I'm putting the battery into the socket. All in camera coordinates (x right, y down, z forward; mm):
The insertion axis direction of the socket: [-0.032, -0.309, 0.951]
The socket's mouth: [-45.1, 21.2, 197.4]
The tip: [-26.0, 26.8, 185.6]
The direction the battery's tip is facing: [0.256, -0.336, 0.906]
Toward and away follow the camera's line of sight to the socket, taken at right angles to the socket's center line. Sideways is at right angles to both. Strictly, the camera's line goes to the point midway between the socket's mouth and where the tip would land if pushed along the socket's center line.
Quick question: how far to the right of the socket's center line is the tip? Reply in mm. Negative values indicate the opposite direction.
18.1
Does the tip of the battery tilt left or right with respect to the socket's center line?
right
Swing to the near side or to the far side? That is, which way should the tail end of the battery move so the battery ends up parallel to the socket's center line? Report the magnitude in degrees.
8° to the near side
